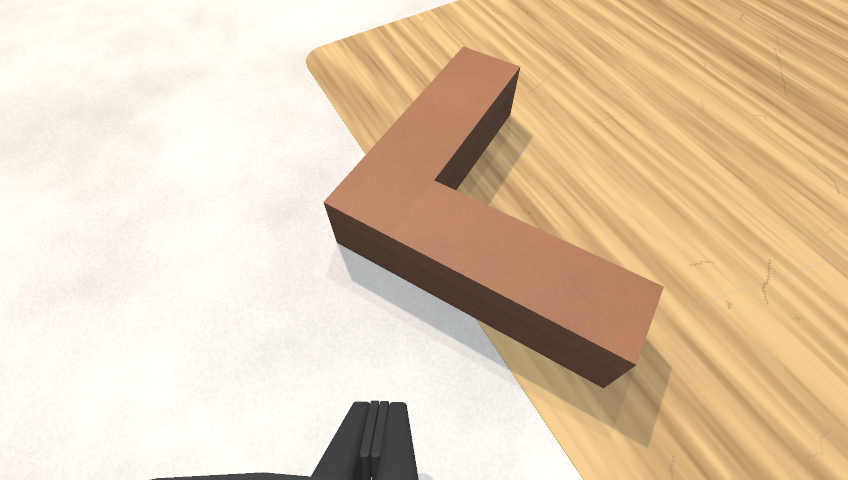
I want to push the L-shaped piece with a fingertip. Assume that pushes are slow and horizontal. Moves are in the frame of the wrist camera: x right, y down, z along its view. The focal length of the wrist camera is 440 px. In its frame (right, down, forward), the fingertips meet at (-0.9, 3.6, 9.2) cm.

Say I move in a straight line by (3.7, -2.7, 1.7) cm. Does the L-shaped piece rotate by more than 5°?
Yes.
